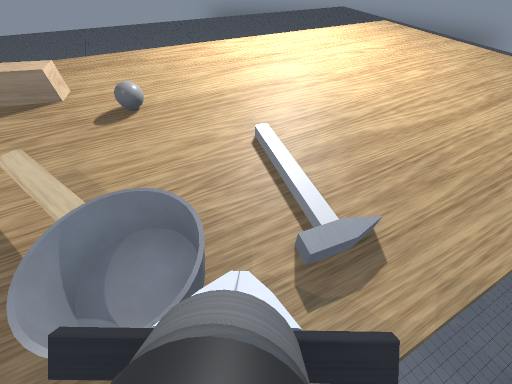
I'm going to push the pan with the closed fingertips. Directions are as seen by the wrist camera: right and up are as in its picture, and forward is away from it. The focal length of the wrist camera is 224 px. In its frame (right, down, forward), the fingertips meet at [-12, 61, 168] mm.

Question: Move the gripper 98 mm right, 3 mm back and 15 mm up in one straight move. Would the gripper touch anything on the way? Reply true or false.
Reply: false
